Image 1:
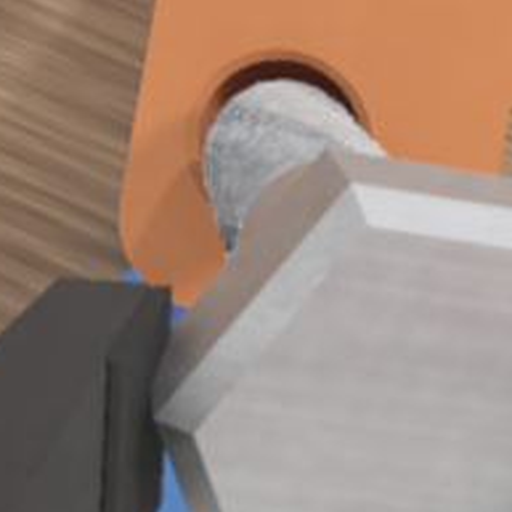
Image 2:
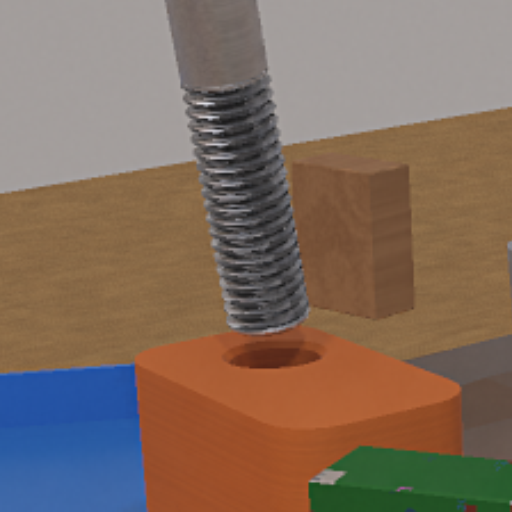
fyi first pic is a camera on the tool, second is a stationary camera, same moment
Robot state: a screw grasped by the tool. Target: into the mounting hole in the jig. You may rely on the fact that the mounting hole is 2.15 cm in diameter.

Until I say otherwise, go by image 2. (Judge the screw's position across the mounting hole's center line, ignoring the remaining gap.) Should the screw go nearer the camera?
No

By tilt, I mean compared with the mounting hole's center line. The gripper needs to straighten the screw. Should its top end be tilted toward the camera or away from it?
away

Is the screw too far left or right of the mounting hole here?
left

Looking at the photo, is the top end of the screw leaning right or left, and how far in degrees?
Left, 6°

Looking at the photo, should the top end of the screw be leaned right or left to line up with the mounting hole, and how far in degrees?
Right, 6°
